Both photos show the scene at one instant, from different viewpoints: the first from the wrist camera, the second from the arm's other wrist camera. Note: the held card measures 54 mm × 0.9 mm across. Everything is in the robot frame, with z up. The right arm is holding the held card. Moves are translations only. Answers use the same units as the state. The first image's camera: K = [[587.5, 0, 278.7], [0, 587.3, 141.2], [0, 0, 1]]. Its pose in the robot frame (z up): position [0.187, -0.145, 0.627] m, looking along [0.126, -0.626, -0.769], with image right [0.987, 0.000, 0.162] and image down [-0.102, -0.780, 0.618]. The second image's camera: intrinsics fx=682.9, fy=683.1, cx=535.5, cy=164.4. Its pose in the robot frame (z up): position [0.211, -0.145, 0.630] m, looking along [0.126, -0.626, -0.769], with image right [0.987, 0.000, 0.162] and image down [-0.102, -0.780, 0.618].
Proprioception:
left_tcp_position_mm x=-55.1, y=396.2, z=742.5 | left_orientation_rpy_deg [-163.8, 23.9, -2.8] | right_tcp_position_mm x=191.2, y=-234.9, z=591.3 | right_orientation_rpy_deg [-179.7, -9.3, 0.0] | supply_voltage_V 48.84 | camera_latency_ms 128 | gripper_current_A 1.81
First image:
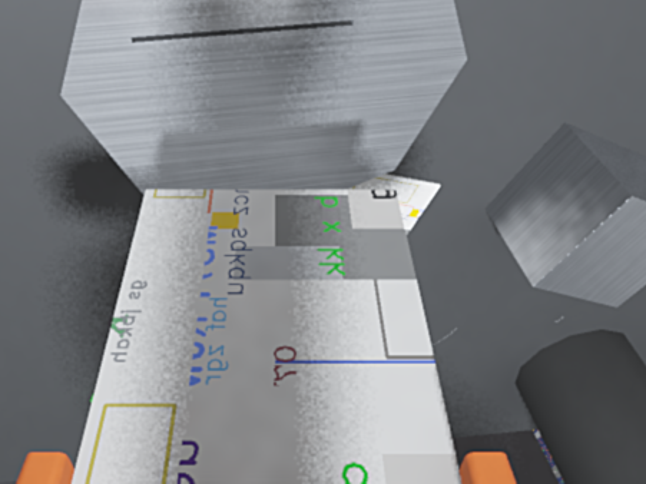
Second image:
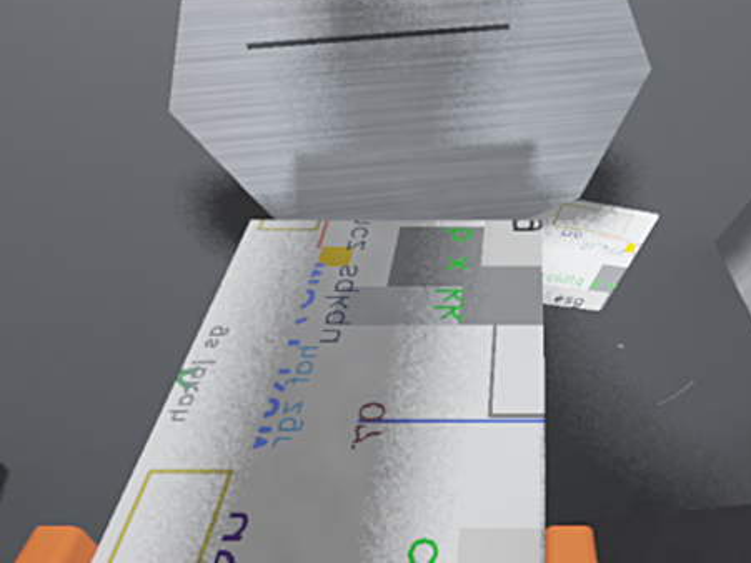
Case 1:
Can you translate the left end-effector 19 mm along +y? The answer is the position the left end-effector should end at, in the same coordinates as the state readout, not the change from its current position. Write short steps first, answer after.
Now at x=-55.1, y=396.2, z=742.5
Move by x=0.0, y=19.0, z=0.0
x: -55.1 + 0.0 = -55.1
y: 396.2 + 19.0 = 415.2
z: 742.5 + 0.0 = 742.5
Answer: x=-55.1, y=415.2, z=742.5
